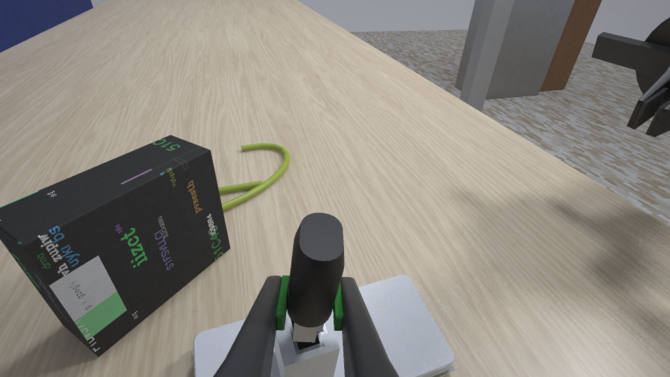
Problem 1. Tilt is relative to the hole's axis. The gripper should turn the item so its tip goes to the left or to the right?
So the tip goes to the right.
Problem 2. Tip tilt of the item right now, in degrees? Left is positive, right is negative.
+4°
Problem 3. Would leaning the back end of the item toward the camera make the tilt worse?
No
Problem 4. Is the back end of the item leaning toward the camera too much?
No
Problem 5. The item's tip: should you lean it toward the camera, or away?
away
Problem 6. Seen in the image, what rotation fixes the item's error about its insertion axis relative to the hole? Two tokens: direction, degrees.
anticlockwise 18
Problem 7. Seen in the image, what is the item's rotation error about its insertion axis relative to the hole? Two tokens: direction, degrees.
clockwise 18
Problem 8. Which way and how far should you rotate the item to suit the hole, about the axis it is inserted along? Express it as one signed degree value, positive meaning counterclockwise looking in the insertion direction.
+18°
